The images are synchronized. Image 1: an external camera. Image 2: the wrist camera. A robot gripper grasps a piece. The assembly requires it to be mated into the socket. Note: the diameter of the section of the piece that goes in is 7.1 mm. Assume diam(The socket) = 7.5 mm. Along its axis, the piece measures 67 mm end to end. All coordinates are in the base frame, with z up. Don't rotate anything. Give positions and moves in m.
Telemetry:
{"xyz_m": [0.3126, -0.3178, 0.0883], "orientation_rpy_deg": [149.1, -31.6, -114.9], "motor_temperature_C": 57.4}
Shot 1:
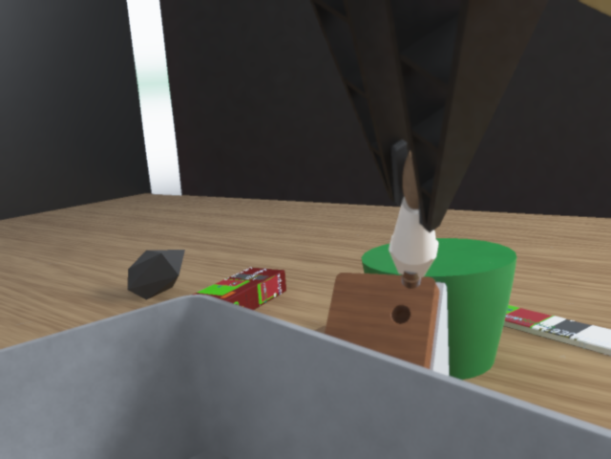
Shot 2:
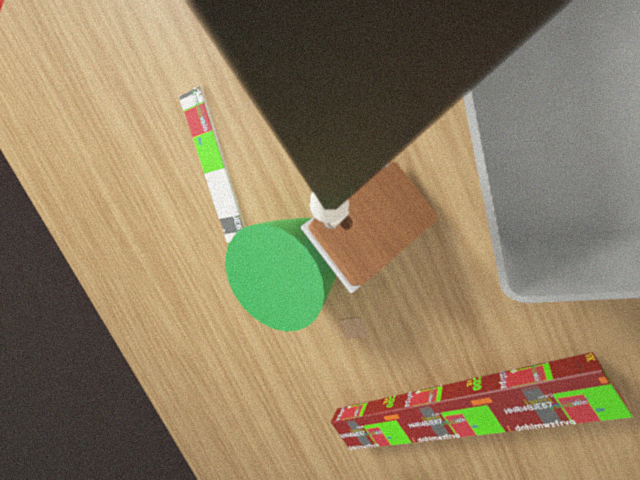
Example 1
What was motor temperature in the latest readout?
57.4 C
